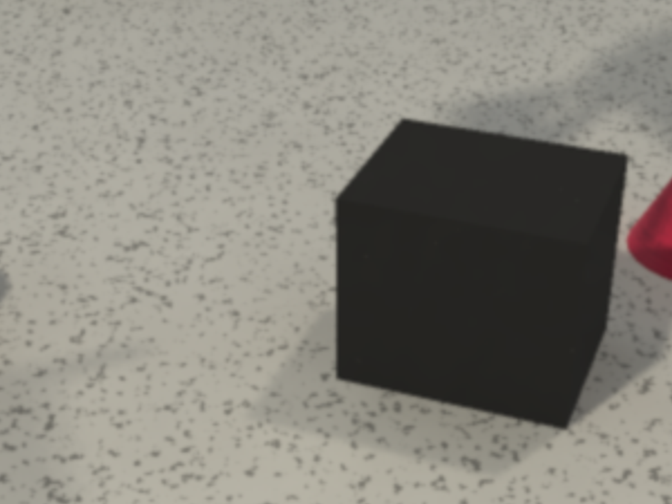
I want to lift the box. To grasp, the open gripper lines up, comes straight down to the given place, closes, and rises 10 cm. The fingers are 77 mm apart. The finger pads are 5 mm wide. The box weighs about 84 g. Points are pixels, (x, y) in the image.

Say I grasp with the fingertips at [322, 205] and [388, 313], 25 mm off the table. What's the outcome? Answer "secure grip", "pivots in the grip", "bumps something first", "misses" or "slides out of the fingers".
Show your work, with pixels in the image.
Way in: a finger hits the box at [402, 198].
Answer: bumps something first
